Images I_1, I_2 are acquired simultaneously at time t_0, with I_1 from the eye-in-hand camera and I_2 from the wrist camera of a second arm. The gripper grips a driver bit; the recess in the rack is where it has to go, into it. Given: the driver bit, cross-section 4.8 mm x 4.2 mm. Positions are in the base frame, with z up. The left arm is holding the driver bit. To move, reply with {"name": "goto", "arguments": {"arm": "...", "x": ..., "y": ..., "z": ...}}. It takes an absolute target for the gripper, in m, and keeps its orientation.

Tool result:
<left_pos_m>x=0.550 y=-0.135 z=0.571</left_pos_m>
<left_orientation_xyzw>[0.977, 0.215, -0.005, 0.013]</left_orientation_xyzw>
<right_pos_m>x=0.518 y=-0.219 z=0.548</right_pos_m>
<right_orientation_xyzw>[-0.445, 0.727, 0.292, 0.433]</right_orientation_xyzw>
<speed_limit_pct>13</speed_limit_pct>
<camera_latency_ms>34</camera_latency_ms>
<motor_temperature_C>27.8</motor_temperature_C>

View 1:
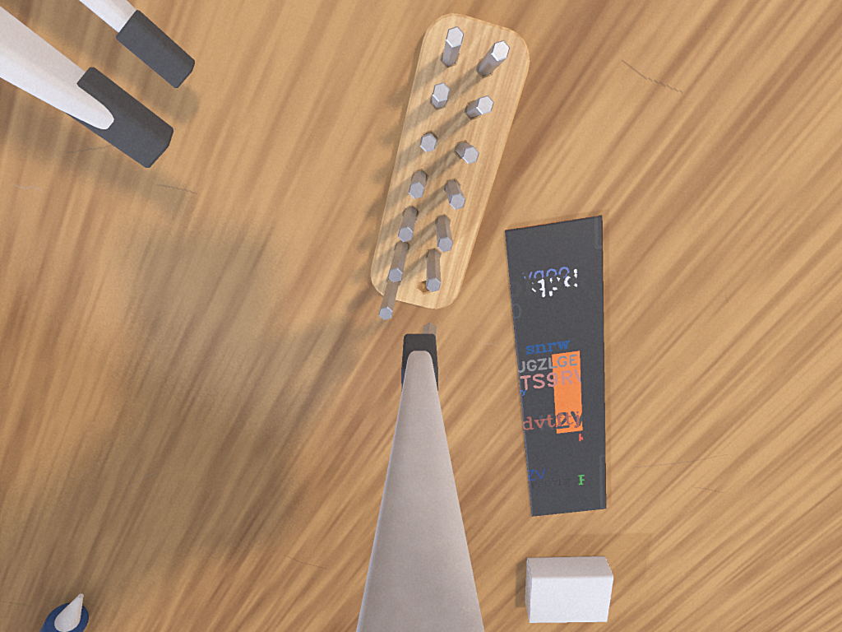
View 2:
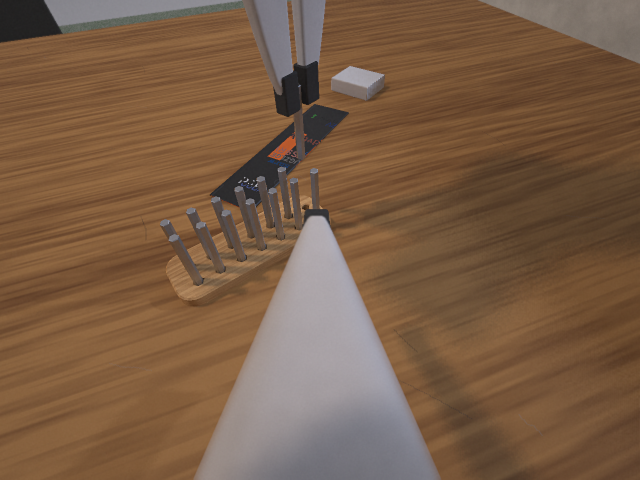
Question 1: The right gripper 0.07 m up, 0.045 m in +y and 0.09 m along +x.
{"name": "goto", "arguments": {"arm": "right", "x": 0.608, "y": -0.174, "z": 0.618}}
